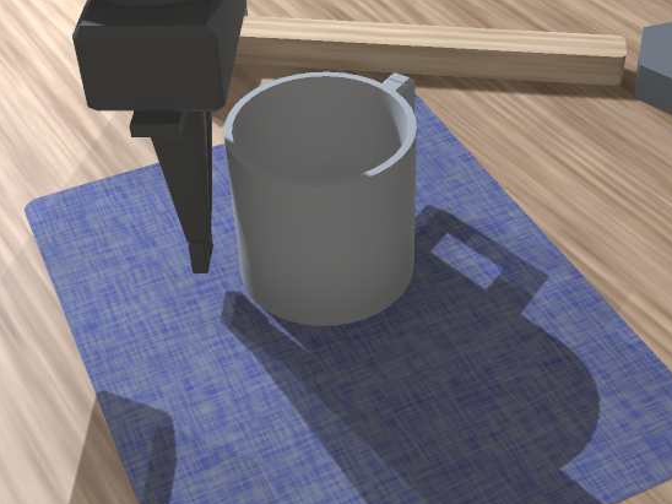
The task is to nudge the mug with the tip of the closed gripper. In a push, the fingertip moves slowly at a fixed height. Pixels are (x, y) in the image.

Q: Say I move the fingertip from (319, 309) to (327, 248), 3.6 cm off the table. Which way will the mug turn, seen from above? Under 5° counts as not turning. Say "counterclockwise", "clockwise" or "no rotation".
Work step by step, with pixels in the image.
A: In the image, it goes mostly up.
The center of mass is at (331, 202).
The push's line passes through the center of mass.
Pushing up, through the center of mass, slides it with almost no turn.
Answer: no rotation
